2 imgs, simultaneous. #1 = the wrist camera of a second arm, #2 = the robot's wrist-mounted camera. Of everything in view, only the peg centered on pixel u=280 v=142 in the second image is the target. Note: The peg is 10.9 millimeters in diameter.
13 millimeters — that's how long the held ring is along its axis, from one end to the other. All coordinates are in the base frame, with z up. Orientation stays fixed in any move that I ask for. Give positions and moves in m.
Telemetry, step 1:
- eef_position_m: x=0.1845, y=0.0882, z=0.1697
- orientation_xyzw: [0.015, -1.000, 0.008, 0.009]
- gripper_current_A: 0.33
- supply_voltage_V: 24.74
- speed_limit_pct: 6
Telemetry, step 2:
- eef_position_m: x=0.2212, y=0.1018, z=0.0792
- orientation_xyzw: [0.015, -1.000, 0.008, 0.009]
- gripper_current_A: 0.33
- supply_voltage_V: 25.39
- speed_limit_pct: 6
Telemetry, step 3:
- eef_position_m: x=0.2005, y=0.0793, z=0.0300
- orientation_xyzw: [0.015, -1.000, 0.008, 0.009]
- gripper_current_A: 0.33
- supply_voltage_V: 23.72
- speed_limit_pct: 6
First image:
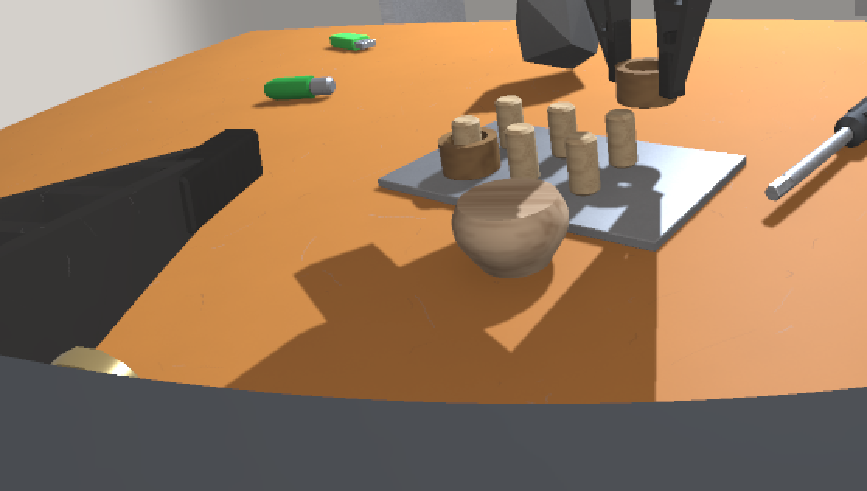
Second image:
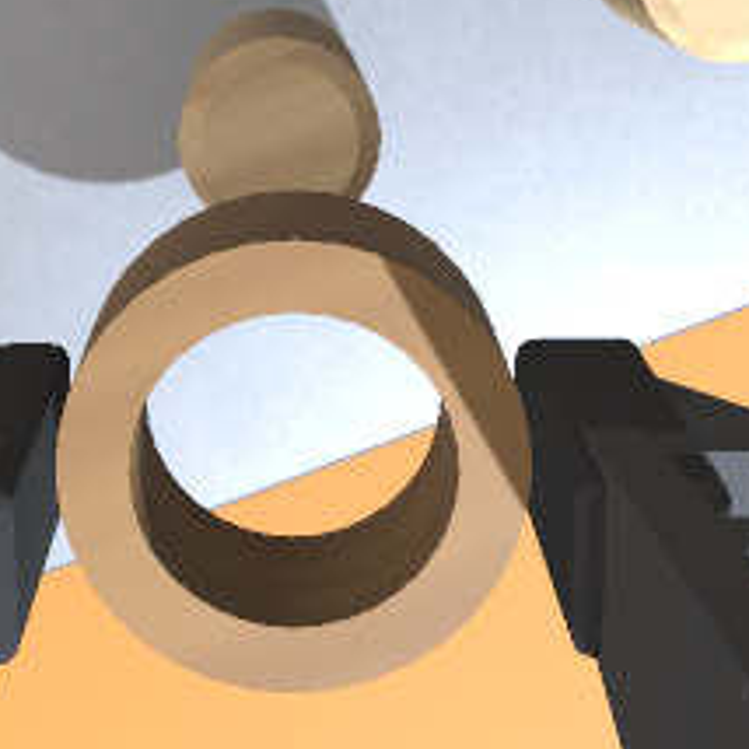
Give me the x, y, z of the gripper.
x=0.2005, y=0.0793, z=0.0300
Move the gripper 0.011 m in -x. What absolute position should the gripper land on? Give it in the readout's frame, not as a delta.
x=0.1895, y=0.0793, z=0.0300
